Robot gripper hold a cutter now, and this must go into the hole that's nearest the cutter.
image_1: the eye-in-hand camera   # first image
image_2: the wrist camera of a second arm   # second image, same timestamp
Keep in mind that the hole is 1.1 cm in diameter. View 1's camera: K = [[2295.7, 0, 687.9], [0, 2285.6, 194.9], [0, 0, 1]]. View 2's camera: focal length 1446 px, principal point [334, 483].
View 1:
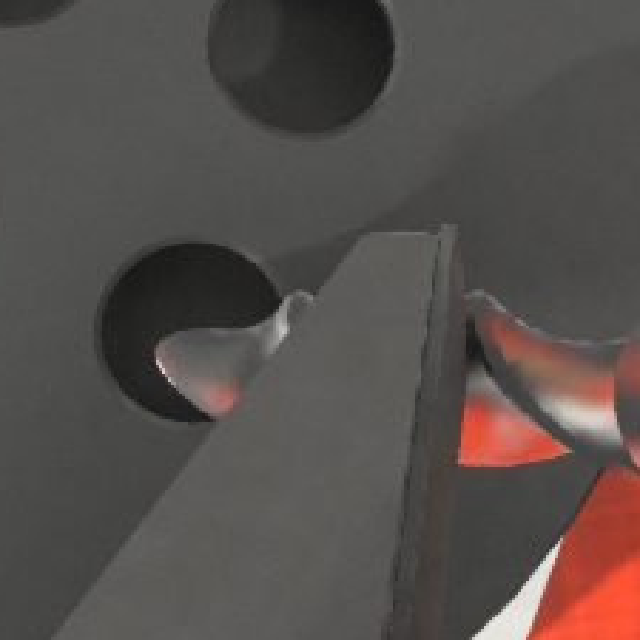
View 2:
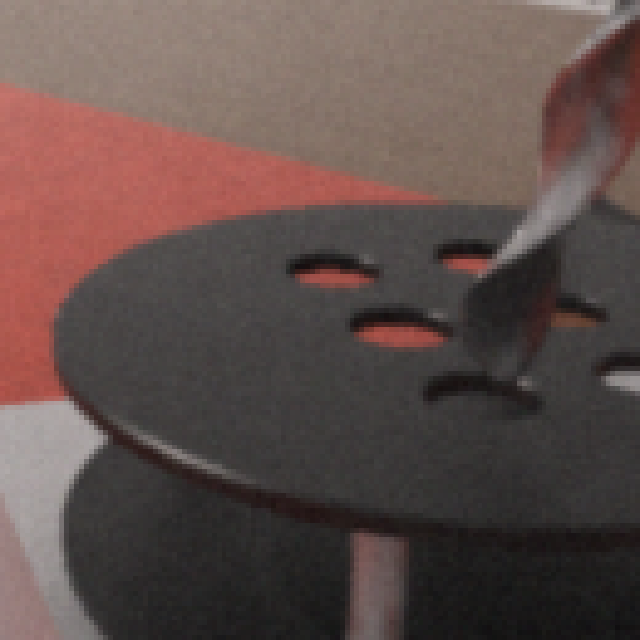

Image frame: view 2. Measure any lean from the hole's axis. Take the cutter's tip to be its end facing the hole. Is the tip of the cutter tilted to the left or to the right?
The tip is tilted to the left.

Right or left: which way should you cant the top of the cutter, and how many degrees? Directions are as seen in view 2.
Left, 15 degrees

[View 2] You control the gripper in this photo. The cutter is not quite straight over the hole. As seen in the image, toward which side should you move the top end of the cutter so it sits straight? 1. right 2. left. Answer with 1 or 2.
2

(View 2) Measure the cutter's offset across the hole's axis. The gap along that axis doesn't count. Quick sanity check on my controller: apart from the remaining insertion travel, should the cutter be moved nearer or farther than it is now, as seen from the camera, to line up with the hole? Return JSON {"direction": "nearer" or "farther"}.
{"direction": "farther"}

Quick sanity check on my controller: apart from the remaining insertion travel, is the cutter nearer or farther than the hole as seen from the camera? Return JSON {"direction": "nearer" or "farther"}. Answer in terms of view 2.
{"direction": "nearer"}

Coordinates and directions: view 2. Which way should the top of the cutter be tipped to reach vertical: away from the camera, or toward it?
away

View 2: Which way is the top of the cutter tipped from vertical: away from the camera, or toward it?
toward
